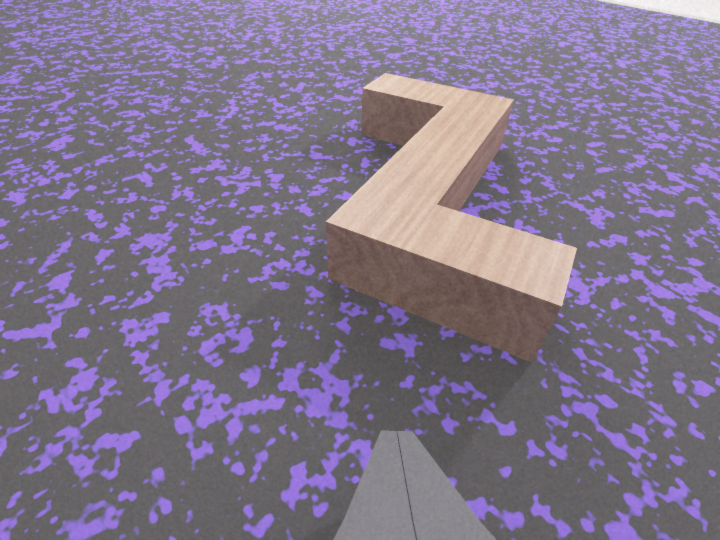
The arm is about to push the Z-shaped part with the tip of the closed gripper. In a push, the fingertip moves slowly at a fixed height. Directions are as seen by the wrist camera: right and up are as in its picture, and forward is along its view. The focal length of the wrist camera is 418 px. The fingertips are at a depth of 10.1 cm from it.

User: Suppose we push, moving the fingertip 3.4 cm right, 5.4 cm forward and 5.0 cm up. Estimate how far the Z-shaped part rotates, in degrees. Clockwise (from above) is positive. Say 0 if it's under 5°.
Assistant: -7

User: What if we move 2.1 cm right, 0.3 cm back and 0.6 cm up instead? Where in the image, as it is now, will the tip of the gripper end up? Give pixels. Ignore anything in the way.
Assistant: (486, 429)

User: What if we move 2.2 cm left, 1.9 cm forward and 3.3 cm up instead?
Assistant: (312, 305)

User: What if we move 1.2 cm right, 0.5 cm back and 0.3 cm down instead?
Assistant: (448, 471)
